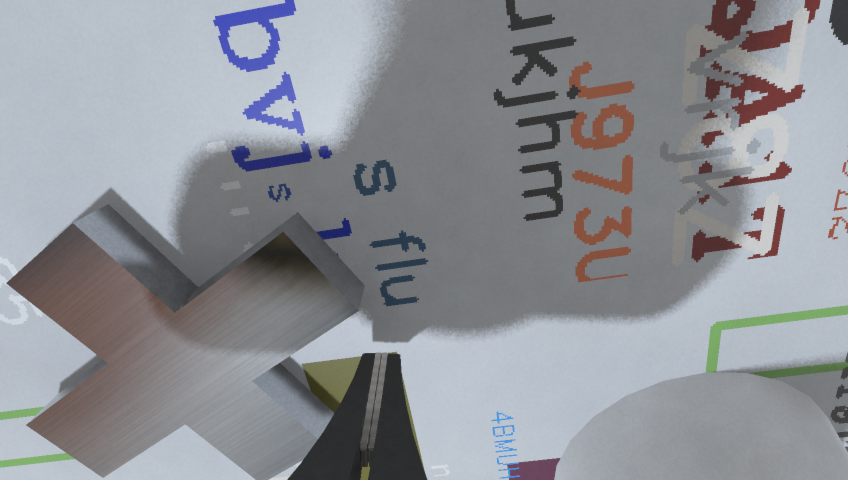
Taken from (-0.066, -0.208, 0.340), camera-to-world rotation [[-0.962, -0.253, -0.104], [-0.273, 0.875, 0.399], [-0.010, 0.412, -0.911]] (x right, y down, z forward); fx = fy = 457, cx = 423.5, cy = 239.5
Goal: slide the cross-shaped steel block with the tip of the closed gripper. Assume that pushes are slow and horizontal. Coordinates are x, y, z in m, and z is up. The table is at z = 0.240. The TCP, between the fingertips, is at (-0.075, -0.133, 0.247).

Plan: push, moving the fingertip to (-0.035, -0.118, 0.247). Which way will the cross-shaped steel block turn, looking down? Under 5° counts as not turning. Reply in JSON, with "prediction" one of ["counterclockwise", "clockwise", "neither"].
{"prediction": "neither"}
